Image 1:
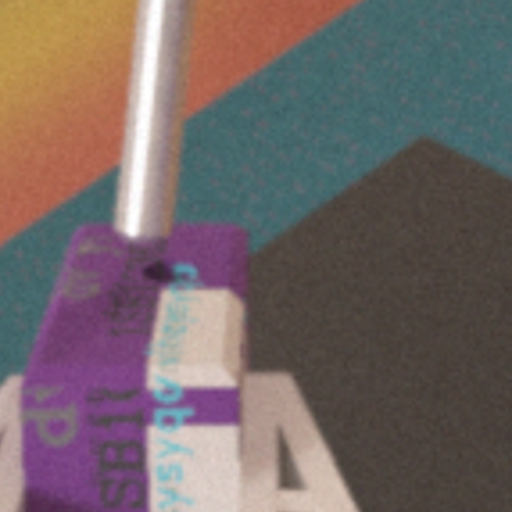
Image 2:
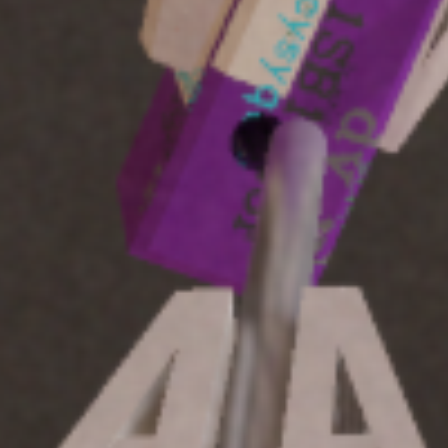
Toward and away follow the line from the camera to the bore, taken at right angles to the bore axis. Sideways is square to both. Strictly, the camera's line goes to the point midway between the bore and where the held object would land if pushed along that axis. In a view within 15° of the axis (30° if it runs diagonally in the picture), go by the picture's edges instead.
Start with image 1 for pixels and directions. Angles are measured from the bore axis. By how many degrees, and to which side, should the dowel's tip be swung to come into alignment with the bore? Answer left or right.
7 degrees, right
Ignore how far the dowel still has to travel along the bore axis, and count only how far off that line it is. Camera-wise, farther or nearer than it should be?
Nearer
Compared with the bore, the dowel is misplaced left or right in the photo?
Left
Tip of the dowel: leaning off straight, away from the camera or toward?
Toward
